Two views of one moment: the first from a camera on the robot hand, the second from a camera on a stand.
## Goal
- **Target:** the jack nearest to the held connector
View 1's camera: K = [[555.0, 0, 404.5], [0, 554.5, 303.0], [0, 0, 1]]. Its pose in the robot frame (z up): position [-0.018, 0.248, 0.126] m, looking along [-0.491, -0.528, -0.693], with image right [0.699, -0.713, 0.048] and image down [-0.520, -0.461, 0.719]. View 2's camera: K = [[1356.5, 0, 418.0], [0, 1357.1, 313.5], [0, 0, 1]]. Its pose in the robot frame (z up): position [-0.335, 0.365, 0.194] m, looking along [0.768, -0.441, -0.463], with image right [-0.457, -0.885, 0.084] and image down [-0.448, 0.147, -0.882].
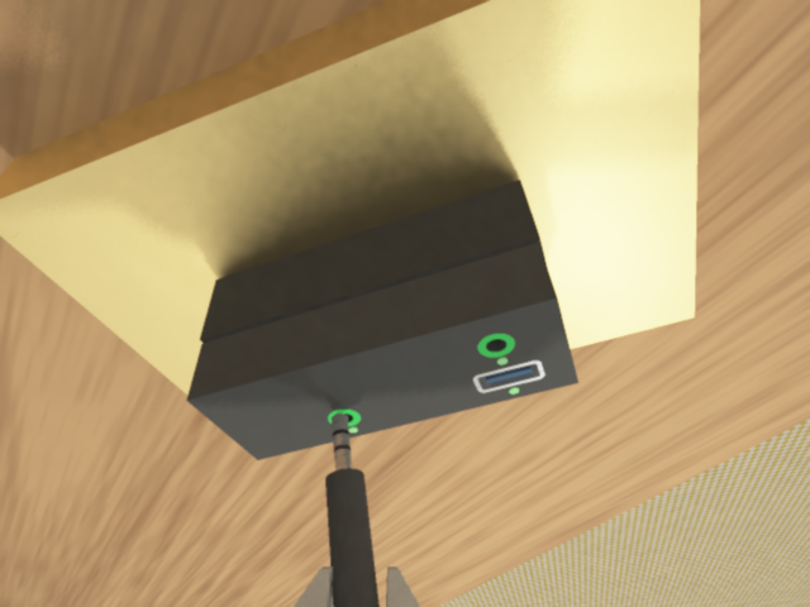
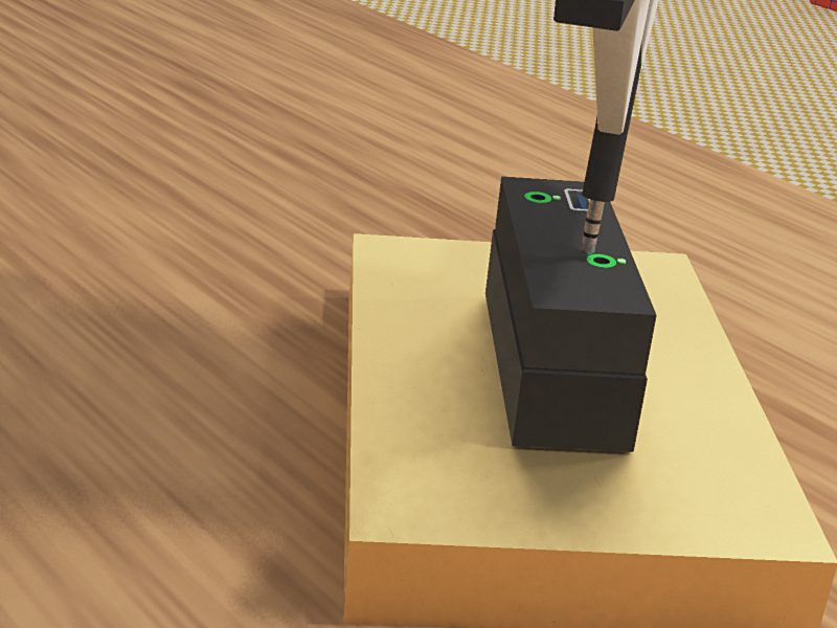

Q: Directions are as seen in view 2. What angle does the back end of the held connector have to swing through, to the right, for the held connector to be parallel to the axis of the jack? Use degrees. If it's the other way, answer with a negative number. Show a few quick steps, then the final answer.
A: Leading end at (586, 252)
20 mm back along its center line: (602, 172)
If it were straight, that would be at (599, 174)
The difference has a component of 3.3 px to the right
At about 4.33 px/mm, that's 3.3 / 4.33 = 0.8 mm
Its back end leans asin(0.8 / 20) = 2° that way, so its leading end points to the left
So: -2
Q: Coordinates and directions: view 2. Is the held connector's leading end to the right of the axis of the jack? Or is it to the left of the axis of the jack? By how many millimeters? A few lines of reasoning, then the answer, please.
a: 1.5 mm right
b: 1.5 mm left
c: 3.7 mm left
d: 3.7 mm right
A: Leading end at (586, 252), jack at (601, 260)
Gap along the axis ≈ 1.7 mm
Pushed straight in, it lands at (585, 258)
Its miss has a component of 15.7 px to the left
Scale that way ≈ 4.21 px/mm
Offset = 15.7 / 4.21 = 3.7 mm
So: c
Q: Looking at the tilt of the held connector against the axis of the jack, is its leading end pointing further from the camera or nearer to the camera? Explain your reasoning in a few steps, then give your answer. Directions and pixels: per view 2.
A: If it were straight, the held connector would be seen about 66° from end-on
It's seen about 72° from end-on
Its back end leans 72 - 66 = 6° further from the camera, so its leading end points nearer to the camera
So: Nearer
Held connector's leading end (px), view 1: (339, 415)
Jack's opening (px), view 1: (344, 418)
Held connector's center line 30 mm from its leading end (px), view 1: (352, 562)
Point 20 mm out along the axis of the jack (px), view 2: (614, 183)
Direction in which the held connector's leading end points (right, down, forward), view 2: [-0.14, 0.92, 0.37]
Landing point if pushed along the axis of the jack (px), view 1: (339, 409)
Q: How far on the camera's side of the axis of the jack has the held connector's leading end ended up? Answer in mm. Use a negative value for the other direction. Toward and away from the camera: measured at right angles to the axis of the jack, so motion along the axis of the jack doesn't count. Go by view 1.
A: 3.6
